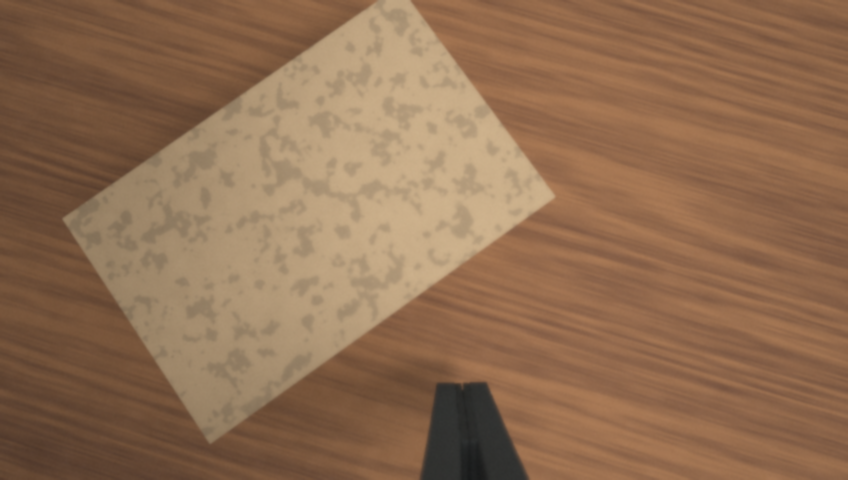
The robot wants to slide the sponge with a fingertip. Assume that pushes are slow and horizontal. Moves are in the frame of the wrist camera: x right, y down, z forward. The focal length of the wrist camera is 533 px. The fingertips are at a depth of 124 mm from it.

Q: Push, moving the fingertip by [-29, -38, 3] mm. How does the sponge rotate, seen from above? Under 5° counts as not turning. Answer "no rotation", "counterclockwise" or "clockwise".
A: no rotation

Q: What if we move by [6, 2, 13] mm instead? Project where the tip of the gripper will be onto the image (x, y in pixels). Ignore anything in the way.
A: [481, 402]

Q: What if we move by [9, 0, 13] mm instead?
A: [492, 395]
